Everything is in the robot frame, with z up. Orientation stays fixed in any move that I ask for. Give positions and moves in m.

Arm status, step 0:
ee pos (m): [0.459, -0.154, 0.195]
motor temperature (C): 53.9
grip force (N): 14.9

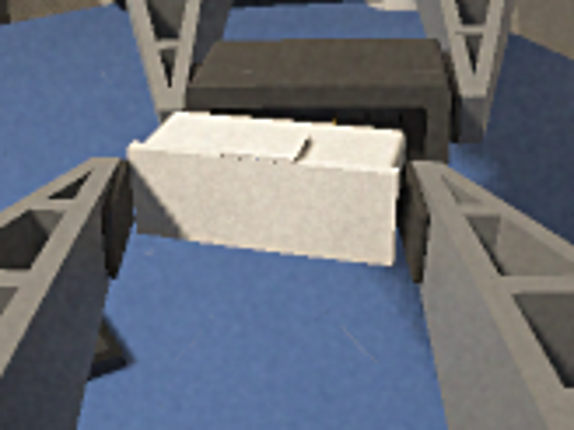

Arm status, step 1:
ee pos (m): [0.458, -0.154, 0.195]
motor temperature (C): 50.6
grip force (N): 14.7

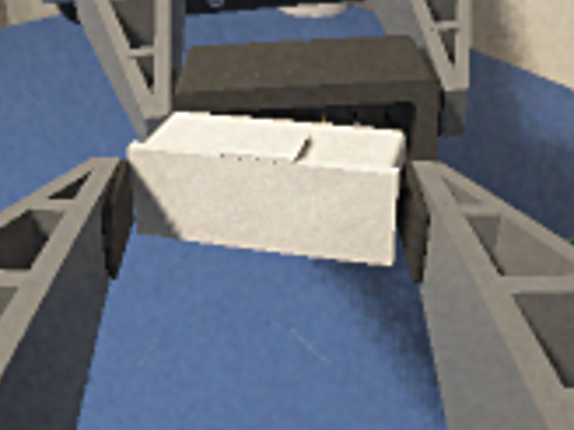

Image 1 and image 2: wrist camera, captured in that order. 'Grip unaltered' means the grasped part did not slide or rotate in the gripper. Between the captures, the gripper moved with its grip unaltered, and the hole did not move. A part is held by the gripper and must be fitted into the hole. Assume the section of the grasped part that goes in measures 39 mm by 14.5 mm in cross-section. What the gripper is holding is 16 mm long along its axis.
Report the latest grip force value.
14.7 N

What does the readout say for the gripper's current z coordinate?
0.195
